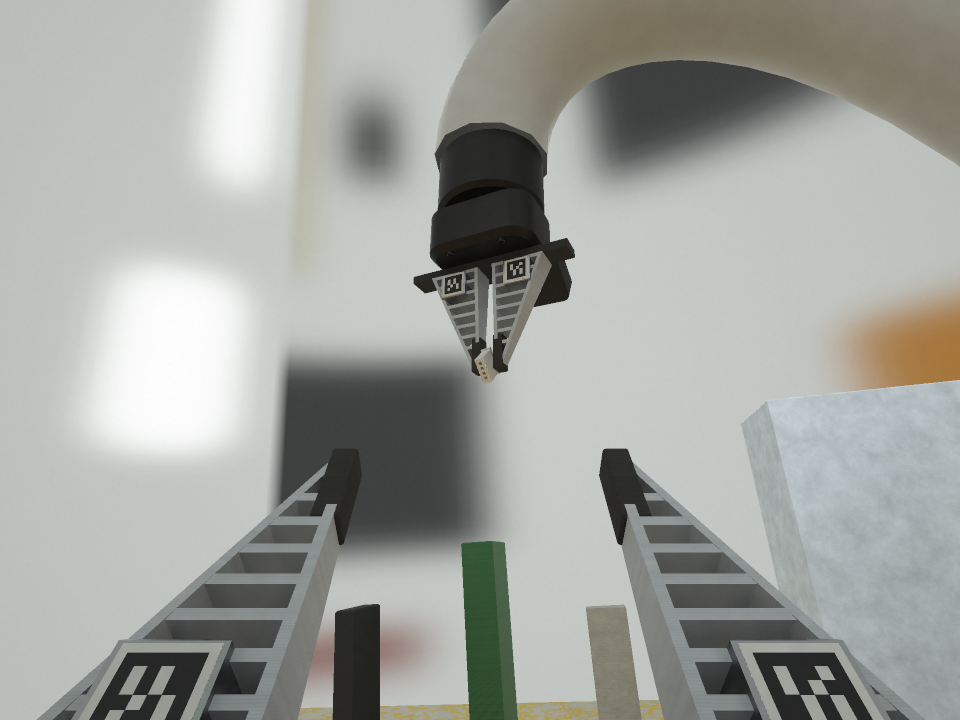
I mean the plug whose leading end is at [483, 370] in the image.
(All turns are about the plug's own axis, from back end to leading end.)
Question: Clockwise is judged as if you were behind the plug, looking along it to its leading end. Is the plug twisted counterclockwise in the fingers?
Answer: no
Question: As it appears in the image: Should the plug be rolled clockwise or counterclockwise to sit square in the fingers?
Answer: clockwise
